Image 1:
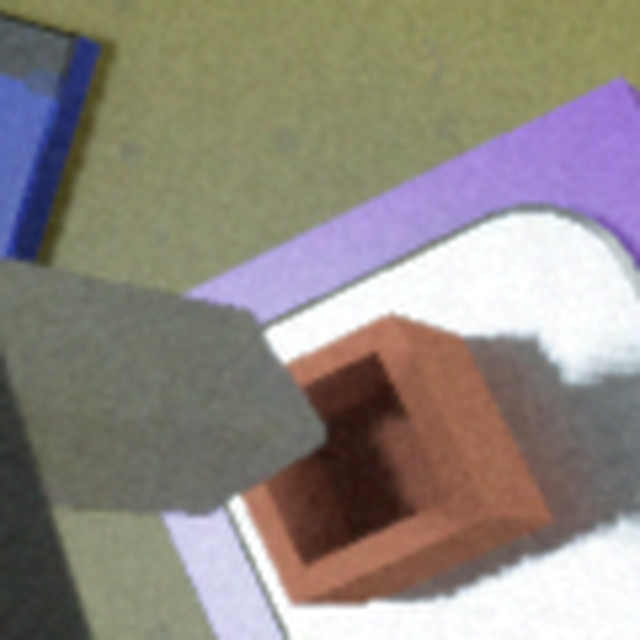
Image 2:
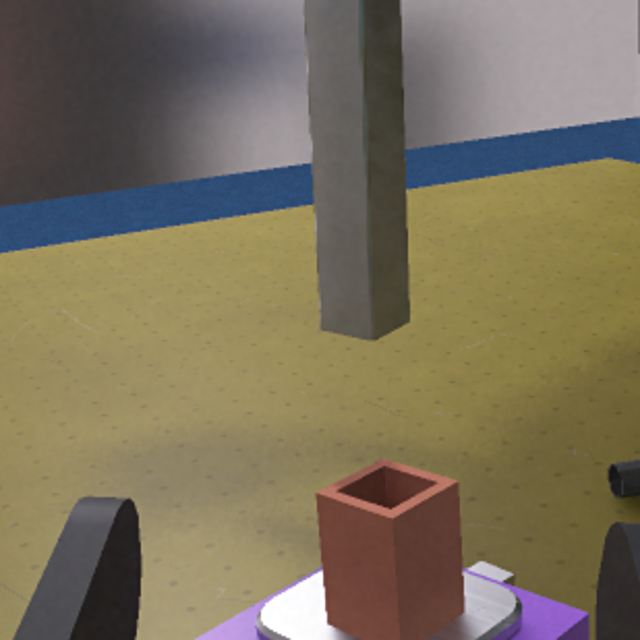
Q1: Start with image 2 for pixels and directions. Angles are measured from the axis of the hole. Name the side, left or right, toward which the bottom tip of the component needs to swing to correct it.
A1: right
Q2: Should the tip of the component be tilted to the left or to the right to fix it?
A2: The tip should be tilted to the right.
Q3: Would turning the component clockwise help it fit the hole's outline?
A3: Yes.
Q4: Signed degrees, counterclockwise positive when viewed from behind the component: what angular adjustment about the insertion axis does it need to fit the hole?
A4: -7
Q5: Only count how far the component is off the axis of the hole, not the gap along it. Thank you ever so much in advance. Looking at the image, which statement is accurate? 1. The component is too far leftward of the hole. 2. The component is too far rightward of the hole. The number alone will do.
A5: 1
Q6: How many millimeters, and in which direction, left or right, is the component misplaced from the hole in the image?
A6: 1.6 mm, left
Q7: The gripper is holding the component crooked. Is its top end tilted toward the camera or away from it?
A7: toward
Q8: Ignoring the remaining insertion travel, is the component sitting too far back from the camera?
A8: No.
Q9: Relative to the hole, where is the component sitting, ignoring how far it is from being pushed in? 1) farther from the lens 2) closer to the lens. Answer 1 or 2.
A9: 2
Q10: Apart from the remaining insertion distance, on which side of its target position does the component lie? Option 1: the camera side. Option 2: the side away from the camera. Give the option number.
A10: 1
